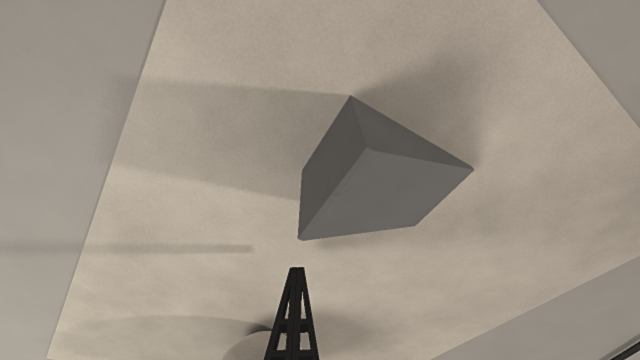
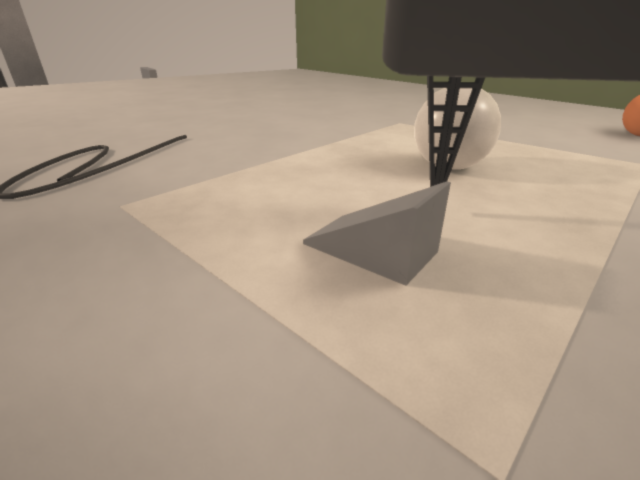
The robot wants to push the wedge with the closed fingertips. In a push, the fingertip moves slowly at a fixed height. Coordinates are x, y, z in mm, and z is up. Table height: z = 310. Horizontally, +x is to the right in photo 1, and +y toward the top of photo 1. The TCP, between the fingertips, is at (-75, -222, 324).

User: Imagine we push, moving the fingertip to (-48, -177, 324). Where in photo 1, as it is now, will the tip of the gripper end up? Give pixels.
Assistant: (355, 201)

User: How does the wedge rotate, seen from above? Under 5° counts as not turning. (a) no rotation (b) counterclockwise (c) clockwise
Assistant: a

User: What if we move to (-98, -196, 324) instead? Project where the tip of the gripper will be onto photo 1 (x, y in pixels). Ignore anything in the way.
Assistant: (243, 234)

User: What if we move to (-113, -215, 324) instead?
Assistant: (217, 262)

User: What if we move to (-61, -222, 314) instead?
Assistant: (323, 254)

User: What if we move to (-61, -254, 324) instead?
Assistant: (323, 305)
